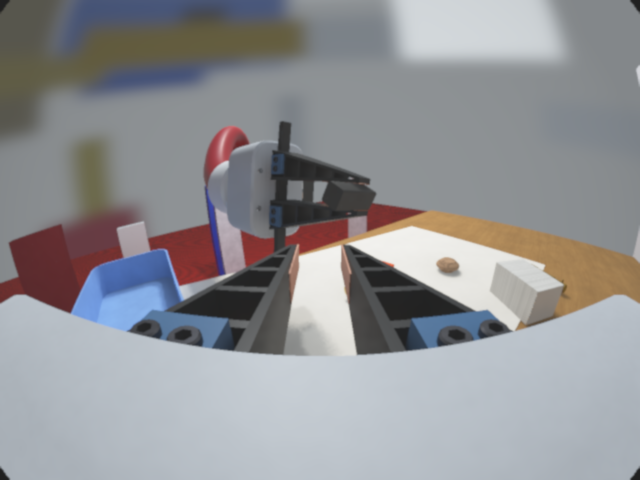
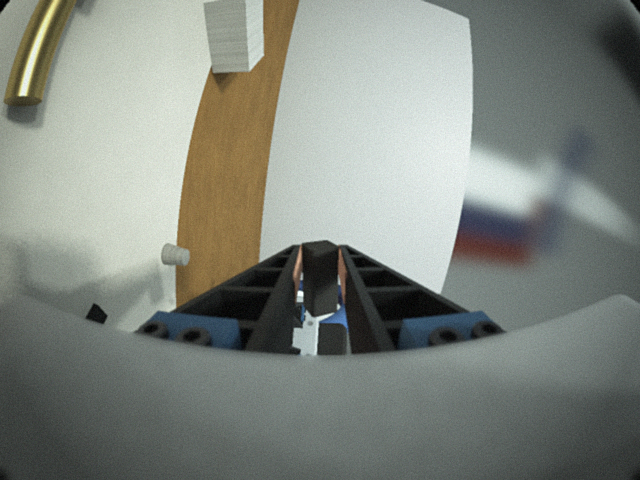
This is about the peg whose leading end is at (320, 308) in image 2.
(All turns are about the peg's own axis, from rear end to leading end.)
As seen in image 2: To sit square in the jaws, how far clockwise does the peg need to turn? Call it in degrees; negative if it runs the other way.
+24.4
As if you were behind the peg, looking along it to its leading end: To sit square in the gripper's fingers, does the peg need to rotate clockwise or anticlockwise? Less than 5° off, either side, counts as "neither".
Clockwise
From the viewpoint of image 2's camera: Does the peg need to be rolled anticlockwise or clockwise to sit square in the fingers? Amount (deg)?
24.4° clockwise
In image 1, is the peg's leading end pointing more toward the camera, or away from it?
Toward
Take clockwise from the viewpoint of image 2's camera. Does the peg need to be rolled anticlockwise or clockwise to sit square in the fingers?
Clockwise
